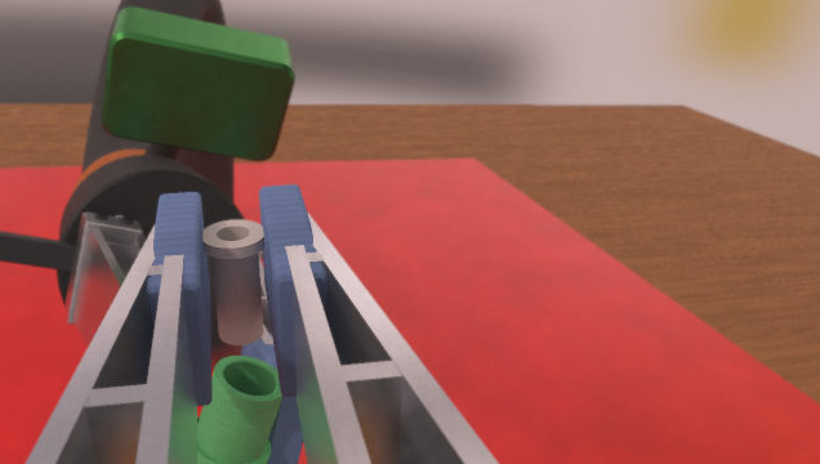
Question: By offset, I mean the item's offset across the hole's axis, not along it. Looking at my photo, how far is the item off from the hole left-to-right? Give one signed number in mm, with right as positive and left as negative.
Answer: -4.1 mm
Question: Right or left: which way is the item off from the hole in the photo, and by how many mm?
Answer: Left, 4.1 mm
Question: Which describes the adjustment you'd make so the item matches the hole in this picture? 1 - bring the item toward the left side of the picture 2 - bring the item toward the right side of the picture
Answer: 2
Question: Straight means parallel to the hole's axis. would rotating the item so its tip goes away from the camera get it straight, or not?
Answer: no
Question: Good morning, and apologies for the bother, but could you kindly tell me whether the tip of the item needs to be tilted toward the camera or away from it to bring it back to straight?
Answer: Toward
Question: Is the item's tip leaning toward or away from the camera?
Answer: It's leaning away from the camera.
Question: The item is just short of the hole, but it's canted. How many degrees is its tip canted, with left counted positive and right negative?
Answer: -18°
